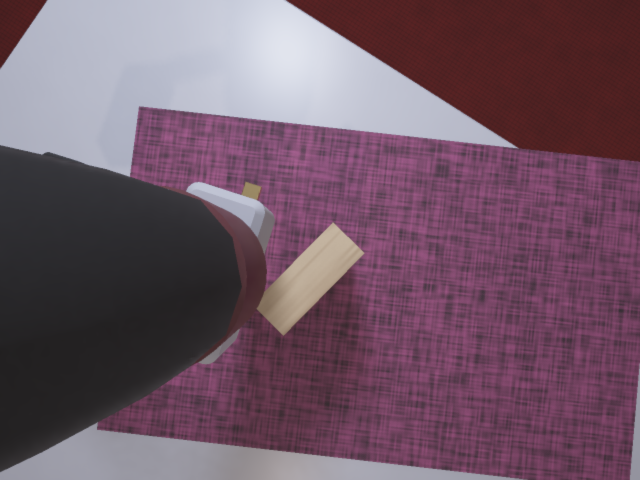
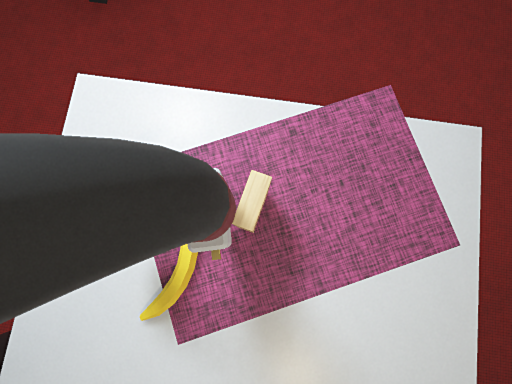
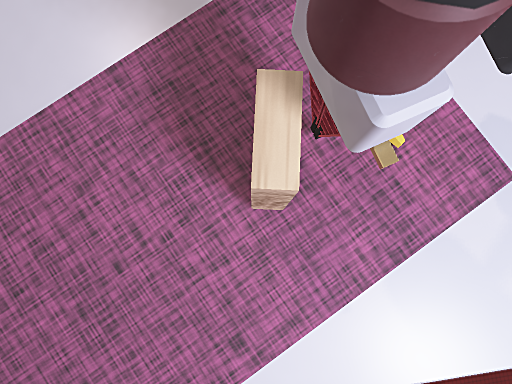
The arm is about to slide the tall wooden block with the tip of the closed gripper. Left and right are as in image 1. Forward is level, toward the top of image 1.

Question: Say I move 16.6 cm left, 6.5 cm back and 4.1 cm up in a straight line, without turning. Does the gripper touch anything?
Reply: No.
